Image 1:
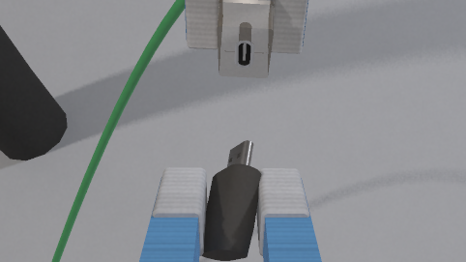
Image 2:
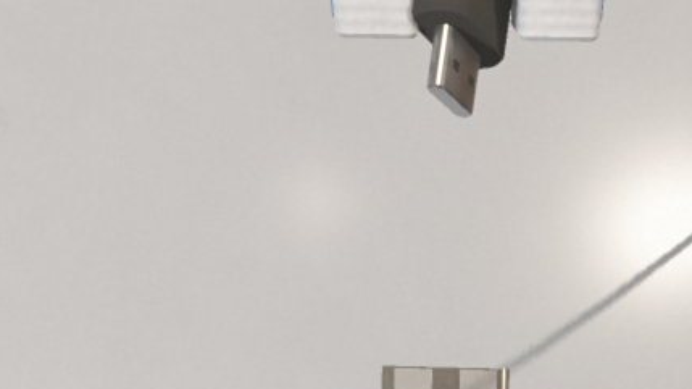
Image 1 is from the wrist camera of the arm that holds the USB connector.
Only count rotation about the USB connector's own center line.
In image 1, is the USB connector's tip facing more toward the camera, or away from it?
Away
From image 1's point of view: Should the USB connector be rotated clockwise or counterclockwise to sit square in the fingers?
Counterclockwise
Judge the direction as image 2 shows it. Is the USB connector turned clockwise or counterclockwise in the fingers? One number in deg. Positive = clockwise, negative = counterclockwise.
-29
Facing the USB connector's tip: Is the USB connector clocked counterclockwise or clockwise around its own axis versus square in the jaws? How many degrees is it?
Counterclockwise, 29 degrees
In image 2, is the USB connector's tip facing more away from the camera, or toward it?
Toward
